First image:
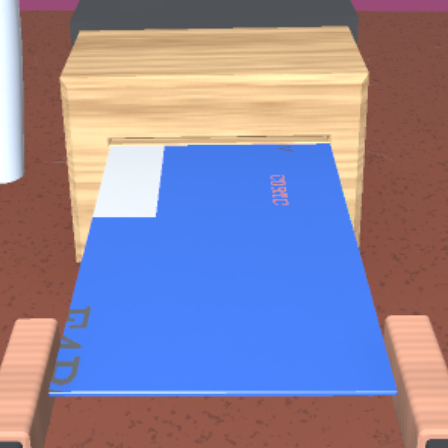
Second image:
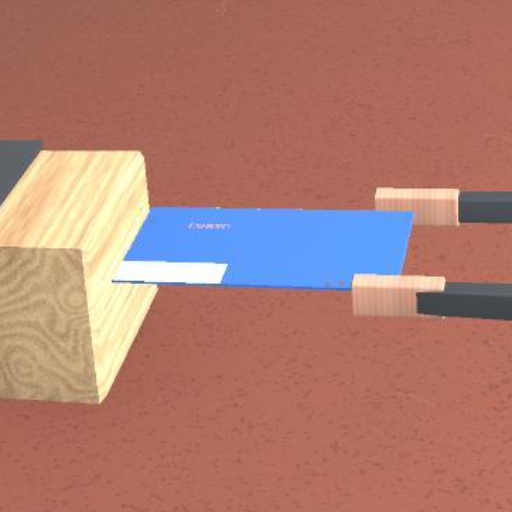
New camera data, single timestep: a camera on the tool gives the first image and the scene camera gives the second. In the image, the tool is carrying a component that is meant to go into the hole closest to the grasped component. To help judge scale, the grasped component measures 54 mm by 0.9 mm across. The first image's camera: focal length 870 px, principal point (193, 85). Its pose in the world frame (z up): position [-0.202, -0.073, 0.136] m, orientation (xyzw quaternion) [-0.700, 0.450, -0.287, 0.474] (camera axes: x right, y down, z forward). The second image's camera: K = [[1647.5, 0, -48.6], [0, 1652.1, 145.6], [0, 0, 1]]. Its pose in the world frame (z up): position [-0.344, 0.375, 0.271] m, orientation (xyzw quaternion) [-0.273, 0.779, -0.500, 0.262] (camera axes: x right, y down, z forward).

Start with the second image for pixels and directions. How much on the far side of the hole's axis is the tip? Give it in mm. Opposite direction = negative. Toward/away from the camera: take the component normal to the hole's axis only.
0.1
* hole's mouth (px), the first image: (218, 141)
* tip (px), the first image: (219, 146)
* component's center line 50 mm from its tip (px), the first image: (220, 262)
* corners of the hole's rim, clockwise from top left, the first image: (112, 140), (326, 137), (325, 142), (112, 145)
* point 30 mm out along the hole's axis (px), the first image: (219, 202)
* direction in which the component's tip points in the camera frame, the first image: [0.02, -0.39, 0.92]
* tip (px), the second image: (132, 243)
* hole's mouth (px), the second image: (123, 243)
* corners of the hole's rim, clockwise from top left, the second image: (142, 207), (143, 211), (103, 283), (103, 278)
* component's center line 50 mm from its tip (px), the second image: (287, 247)
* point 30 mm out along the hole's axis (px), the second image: (215, 245)
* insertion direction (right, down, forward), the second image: [-0.93, 0.00, 0.36]
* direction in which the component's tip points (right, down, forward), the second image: [-0.93, 0.00, 0.36]
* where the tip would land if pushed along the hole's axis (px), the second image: (124, 242)
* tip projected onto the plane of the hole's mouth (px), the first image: (219, 141)
